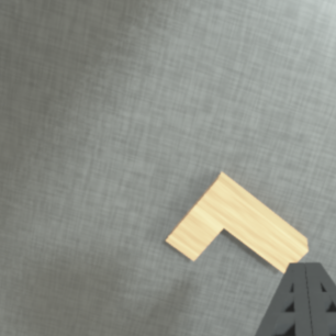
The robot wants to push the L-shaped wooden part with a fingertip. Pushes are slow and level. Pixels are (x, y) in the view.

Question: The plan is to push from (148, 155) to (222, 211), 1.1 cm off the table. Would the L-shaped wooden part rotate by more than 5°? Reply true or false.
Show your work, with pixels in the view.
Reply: In the view, it goes mostly right.
The center of mass is at (236, 224).
The push's line passes through the center of mass.
Pushing right, through the center of mass, slides it with almost no turn.
Answer: false
